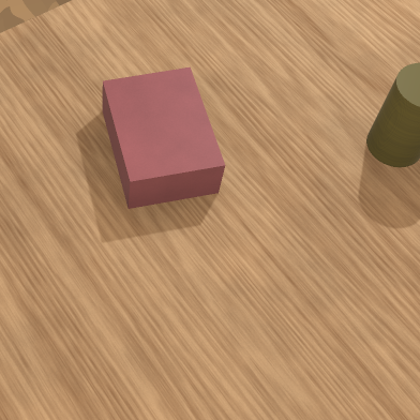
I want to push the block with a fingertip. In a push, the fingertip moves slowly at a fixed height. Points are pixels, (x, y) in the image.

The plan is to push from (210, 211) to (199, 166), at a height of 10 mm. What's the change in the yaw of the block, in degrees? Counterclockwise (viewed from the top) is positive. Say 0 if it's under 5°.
18
